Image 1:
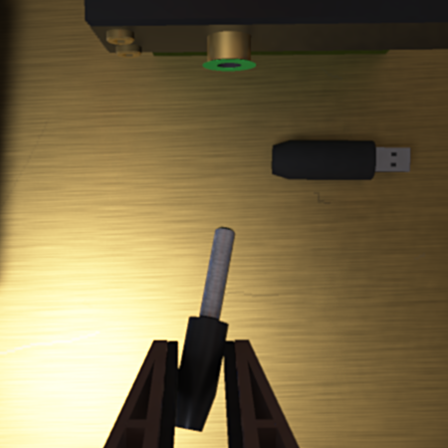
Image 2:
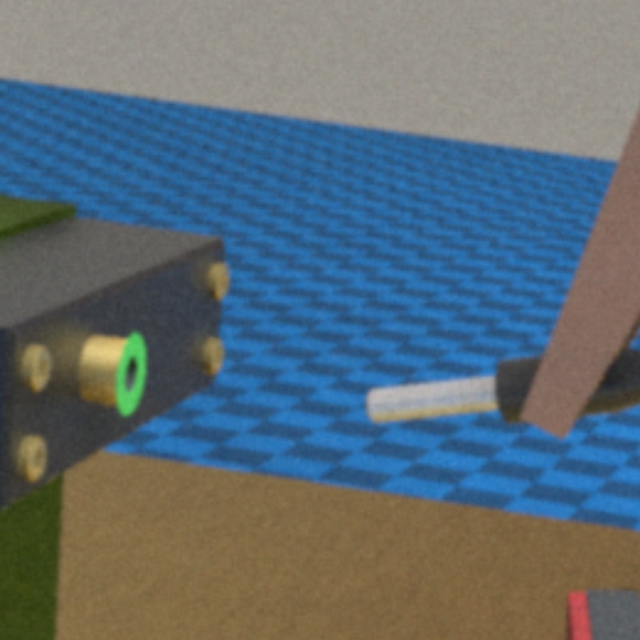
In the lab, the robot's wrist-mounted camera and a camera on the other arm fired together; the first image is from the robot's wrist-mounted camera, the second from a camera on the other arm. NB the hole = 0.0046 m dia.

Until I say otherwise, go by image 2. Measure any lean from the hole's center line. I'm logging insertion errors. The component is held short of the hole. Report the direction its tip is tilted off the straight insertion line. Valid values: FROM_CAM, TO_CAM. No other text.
FROM_CAM

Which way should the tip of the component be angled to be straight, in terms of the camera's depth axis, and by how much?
Toward the camera, 14°

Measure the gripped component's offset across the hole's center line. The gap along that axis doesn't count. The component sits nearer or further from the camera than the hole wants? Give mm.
Nearer, 0.7 mm.

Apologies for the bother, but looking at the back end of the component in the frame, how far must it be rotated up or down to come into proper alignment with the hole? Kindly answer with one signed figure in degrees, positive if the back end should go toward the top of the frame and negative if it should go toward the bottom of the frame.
-13°
